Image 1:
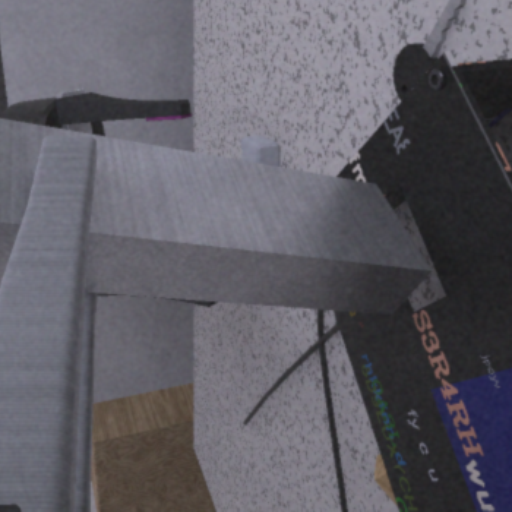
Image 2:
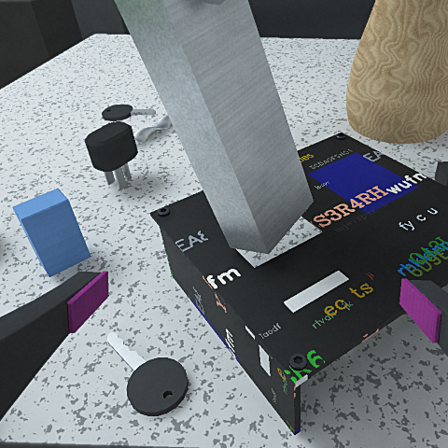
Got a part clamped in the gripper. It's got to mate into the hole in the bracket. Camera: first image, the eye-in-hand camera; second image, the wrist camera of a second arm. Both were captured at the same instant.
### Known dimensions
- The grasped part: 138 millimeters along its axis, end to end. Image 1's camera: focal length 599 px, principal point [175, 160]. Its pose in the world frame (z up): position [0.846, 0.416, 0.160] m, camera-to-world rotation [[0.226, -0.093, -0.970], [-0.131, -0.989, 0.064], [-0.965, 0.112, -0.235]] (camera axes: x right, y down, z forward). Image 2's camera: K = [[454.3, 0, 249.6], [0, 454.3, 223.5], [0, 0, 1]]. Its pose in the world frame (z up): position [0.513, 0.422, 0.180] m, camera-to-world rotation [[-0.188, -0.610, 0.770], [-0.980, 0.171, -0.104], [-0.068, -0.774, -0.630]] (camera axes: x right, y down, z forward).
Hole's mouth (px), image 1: [402, 247]
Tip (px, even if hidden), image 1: [386, 247]
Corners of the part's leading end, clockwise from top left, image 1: [378, 189], [430, 270], [395, 309], [349, 227]
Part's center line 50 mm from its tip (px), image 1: [254, 230]
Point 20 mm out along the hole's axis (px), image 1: [348, 256]
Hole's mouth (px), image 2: [275, 235]
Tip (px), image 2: [273, 226]
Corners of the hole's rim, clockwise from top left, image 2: [226, 239], [294, 206], [325, 230], [254, 267]
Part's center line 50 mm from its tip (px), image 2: [233, 125]
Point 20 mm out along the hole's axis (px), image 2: [274, 199]
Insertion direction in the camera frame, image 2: [0.07, 0.77, 0.63]
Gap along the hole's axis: 6 mm
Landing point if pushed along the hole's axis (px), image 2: [273, 235]
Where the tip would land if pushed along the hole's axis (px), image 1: [401, 244]

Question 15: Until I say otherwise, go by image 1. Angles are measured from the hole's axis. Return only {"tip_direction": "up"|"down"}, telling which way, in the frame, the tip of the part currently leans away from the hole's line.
{"tip_direction": "down"}

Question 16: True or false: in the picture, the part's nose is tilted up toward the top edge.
False

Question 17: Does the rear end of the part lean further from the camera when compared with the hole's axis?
No

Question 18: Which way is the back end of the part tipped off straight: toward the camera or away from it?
The back end is tipped toward the camera.

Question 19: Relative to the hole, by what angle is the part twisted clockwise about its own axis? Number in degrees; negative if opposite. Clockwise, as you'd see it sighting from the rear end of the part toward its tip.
-21

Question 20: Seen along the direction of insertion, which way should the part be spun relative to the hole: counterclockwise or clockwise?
It should be spun clockwise.

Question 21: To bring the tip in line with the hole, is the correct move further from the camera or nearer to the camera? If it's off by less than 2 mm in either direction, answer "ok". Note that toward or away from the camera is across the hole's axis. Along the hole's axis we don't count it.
ok
